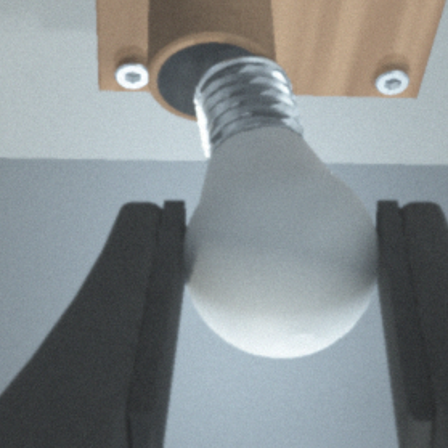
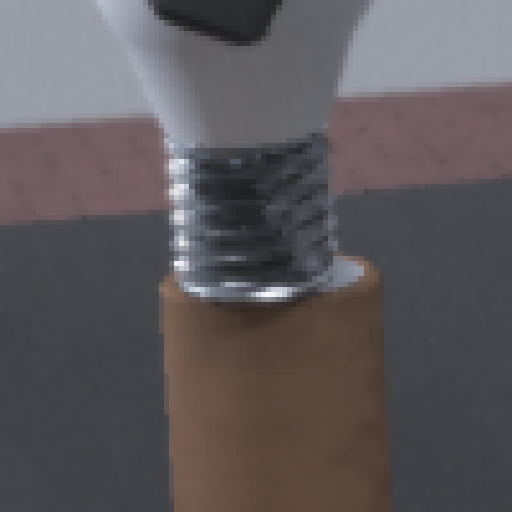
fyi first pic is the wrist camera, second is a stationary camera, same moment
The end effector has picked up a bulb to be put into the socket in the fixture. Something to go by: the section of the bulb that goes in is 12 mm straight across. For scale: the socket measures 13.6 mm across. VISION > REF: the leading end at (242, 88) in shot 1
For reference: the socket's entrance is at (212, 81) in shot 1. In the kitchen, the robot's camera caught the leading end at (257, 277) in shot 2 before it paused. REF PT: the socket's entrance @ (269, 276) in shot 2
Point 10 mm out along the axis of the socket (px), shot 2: (261, 141)
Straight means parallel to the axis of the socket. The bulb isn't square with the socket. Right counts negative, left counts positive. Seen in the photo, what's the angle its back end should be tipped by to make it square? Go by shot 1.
7°
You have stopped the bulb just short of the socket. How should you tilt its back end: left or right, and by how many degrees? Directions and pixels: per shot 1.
Left, 7°
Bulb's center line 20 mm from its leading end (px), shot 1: (272, 218)
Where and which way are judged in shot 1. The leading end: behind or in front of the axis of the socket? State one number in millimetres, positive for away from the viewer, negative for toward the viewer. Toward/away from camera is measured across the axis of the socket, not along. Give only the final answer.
0
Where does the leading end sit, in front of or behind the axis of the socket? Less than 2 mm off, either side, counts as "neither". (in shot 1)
neither
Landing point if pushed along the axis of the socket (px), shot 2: (257, 288)
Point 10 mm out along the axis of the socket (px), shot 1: (214, 144)
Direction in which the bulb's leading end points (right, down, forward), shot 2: [0.04, 0.94, 0.33]
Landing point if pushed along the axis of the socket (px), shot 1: (241, 83)
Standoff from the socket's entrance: 1 mm
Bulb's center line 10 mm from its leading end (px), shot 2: (248, 146)
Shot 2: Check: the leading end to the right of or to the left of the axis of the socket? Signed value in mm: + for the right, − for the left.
-1
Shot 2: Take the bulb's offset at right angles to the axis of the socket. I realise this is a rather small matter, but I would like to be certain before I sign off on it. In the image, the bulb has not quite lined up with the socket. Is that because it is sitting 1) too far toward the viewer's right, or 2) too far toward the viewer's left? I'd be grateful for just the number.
2
